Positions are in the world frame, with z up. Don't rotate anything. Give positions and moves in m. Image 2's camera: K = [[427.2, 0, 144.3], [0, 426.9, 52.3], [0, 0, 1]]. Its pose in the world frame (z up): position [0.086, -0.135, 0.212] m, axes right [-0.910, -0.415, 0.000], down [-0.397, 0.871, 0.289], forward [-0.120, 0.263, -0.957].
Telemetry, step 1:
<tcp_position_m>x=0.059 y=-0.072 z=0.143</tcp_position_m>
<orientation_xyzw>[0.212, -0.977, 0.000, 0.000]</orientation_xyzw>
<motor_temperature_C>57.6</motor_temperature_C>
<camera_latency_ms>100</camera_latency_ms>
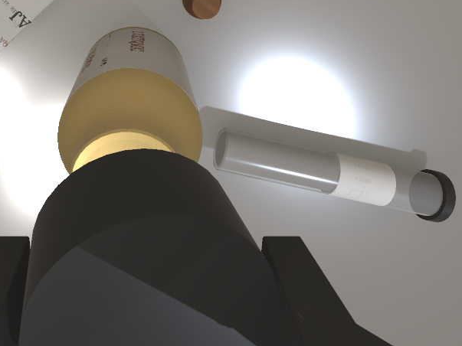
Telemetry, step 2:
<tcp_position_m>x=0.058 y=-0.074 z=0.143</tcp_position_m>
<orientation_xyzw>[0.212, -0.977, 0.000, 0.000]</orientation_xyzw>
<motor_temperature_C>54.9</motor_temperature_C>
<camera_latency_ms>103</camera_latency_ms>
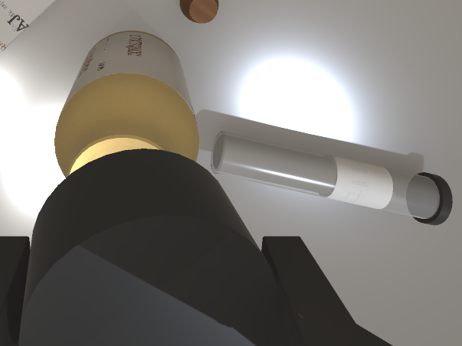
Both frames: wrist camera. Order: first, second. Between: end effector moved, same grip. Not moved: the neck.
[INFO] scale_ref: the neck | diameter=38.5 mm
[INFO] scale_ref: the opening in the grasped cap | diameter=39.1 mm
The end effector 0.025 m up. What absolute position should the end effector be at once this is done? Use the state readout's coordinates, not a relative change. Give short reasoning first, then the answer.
Now at x=0.058 y=-0.074 z=0.143
Move by x=0.000 y=0.000 z=0.025
x: 0.058 + 0.000 = 0.058
y: -0.074 + 0.000 = -0.074
z: 0.143 + 0.025 = 0.168
Answer: x=0.058 y=-0.074 z=0.168
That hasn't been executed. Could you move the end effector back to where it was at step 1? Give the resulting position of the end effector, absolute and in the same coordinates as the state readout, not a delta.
x=0.059 y=-0.072 z=0.143
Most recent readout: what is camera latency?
103 ms
